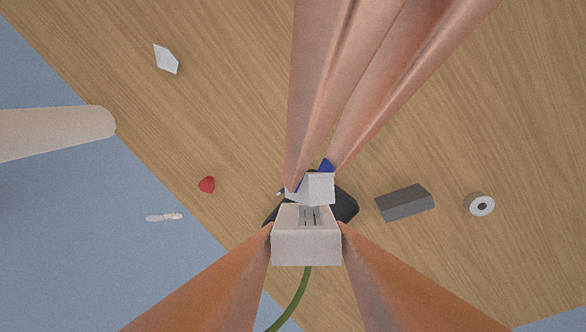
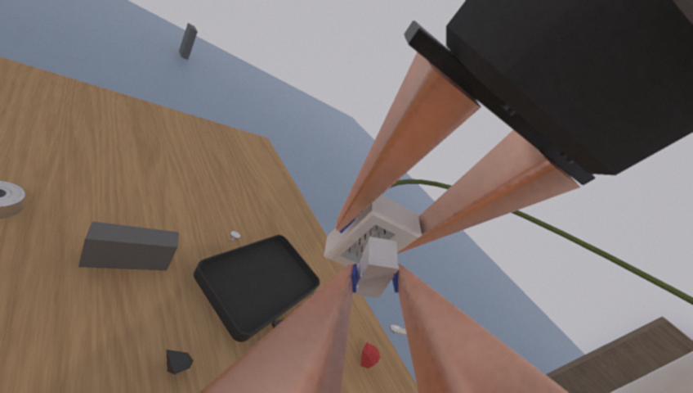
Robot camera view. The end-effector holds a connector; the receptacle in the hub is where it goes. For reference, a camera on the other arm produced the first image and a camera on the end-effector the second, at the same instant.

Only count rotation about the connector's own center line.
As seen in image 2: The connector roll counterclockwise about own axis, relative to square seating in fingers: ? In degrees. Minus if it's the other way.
-14

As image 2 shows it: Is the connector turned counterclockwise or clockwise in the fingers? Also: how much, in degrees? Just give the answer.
Clockwise, 14°

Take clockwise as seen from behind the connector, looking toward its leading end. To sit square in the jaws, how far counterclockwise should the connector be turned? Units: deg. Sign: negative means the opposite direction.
14
